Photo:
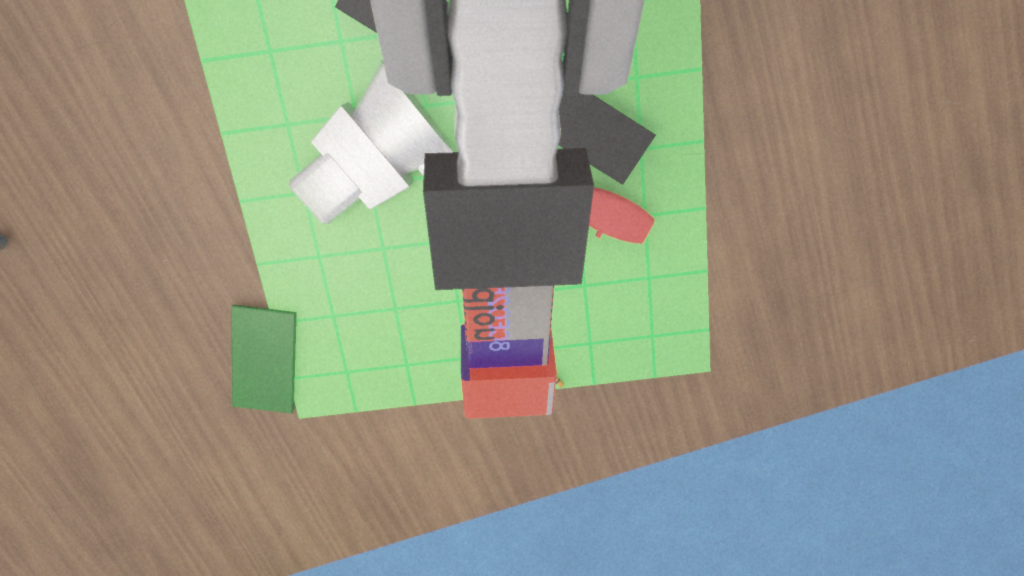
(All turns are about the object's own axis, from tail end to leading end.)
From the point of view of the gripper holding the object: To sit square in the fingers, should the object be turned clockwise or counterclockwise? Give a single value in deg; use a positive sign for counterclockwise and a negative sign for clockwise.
-3
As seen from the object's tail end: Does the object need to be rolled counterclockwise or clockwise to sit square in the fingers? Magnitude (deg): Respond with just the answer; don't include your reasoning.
Clockwise, 3°
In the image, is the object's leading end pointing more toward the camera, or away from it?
Away
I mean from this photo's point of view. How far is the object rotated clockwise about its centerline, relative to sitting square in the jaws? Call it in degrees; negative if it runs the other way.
-3
